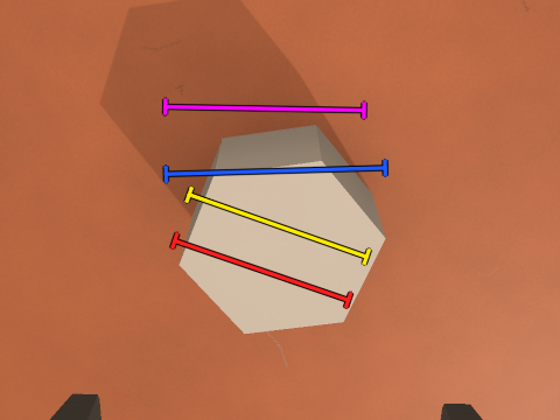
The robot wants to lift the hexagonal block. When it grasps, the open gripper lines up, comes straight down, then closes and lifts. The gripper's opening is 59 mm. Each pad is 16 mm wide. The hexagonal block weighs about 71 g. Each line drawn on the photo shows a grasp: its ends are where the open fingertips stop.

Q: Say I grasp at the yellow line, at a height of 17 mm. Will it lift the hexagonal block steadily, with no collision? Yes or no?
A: Yes
